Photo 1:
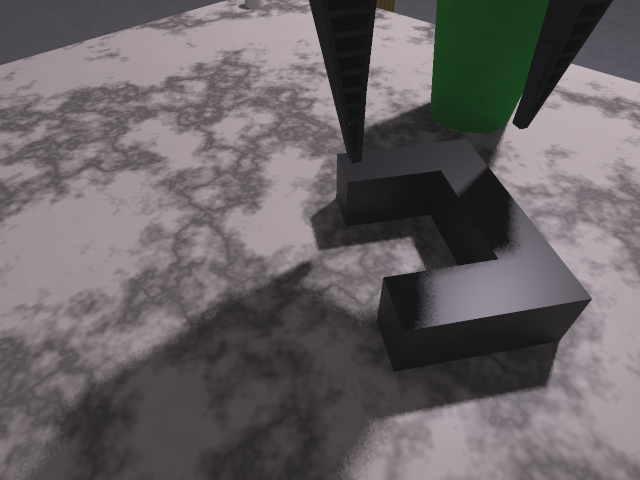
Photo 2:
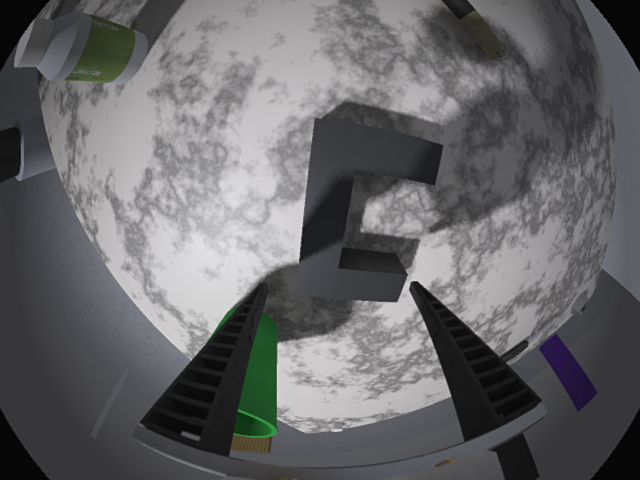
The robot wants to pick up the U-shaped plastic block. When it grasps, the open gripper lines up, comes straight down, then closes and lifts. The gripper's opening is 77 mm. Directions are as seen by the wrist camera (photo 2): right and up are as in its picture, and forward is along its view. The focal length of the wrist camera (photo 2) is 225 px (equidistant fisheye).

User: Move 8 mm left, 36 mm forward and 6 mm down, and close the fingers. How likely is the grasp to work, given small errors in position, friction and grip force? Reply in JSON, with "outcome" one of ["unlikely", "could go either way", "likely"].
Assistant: {"outcome": "unlikely"}
